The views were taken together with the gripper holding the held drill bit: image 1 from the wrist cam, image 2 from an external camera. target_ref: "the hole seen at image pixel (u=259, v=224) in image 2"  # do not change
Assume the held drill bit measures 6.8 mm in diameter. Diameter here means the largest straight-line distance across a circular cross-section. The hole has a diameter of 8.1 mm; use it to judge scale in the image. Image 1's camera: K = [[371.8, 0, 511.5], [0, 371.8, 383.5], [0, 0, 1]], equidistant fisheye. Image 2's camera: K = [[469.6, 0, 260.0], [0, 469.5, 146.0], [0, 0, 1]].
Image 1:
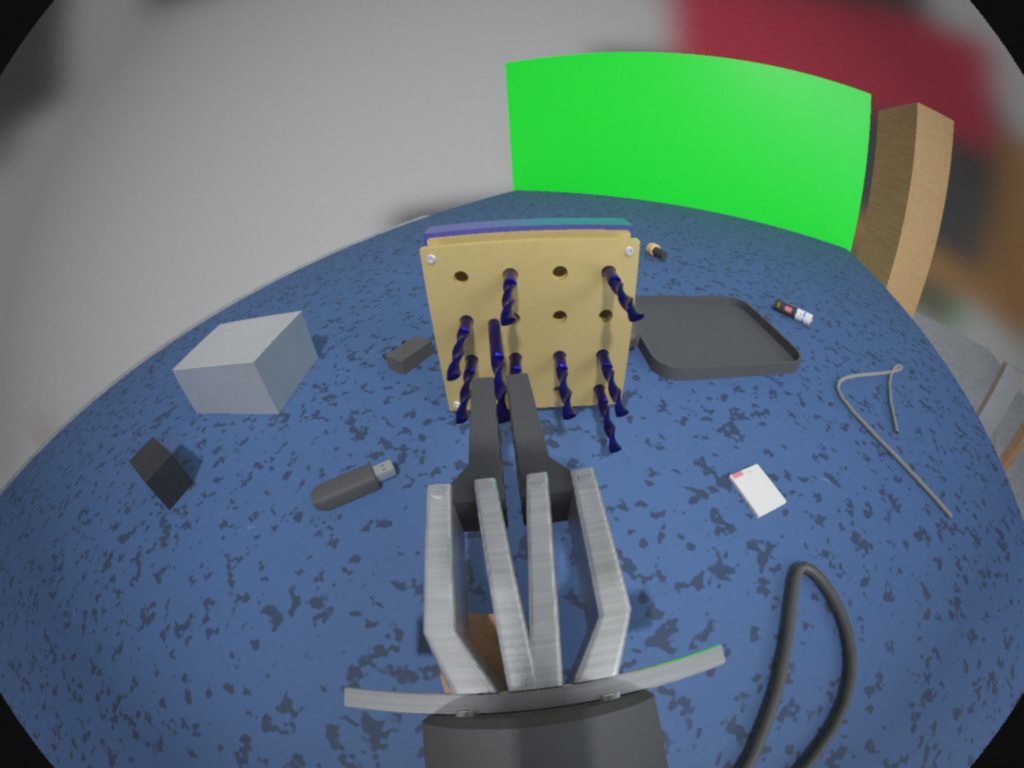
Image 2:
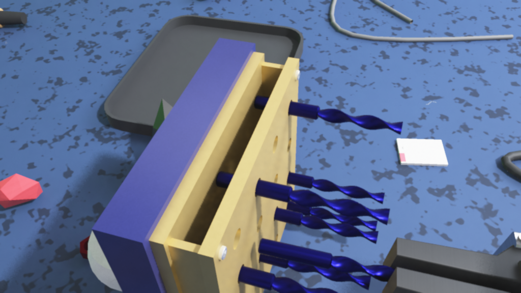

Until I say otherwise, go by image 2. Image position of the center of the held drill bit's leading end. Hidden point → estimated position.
(259, 245)

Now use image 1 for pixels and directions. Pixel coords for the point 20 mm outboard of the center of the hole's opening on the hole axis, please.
(512, 337)

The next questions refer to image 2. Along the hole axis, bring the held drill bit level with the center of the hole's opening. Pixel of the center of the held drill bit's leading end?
(252, 243)

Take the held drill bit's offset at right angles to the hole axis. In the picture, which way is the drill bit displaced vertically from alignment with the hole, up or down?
Down

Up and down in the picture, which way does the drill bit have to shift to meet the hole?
Up

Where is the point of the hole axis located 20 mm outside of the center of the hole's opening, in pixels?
(303, 234)

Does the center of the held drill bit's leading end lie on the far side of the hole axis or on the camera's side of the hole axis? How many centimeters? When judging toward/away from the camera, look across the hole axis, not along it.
Camera's side, 0.54 cm

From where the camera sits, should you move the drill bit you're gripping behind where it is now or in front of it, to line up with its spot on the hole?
Behind

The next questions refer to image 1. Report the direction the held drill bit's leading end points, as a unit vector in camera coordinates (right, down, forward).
[-0.10, -0.68, 0.73]

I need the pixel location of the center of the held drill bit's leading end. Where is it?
(493, 322)

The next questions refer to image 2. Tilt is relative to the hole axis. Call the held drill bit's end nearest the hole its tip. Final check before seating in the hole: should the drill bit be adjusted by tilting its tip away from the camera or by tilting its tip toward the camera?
It should be adjusted by tilting its tip 8° away from the camera.

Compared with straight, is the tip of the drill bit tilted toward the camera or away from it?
The tip is tilted 8° toward the camera.

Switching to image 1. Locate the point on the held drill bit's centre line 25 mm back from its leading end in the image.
(496, 351)

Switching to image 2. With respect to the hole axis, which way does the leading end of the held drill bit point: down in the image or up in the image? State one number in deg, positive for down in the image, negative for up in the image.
1

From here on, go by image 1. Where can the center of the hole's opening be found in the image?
(513, 319)

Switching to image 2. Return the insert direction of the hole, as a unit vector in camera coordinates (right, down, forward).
[-0.95, -0.19, 0.23]

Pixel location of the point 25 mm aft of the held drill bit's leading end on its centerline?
(316, 258)

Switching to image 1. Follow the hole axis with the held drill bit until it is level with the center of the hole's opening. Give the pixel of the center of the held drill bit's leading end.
(494, 320)

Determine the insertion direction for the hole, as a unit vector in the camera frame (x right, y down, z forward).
[0.01, -0.60, 0.80]
